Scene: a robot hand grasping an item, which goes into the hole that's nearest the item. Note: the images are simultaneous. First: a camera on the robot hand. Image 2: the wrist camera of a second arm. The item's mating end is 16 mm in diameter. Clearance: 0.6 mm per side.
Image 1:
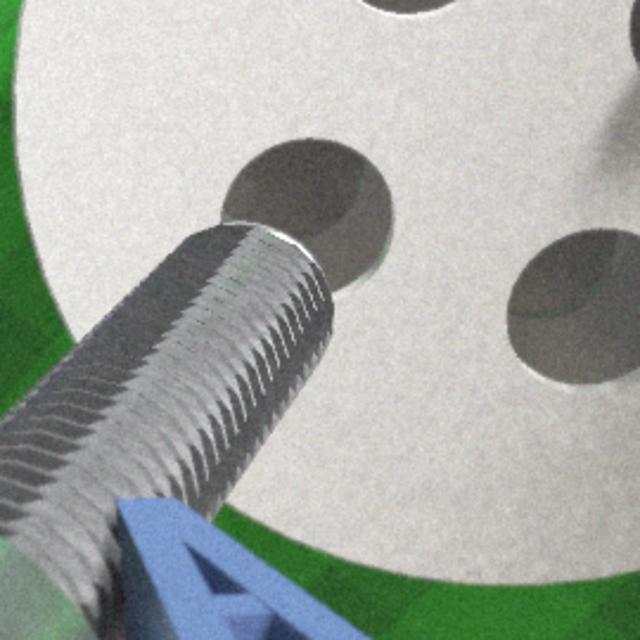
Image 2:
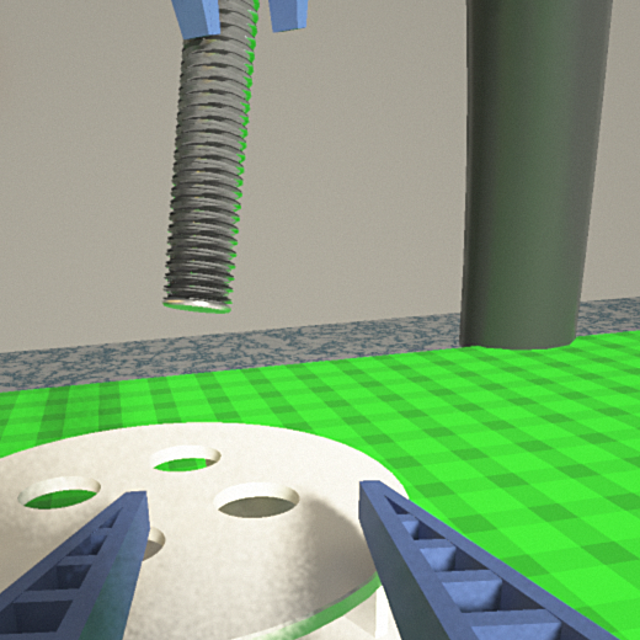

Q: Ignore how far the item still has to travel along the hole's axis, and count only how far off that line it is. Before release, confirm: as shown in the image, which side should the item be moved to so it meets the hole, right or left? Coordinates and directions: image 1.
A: Right
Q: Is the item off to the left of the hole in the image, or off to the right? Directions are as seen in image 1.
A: It's off to the left.
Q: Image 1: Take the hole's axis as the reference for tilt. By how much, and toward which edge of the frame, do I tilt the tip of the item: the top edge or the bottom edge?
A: 3° toward the bottom edge
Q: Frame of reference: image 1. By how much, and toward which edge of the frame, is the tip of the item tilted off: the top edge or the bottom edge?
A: 3° toward the top edge
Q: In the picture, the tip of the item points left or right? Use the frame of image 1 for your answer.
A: right
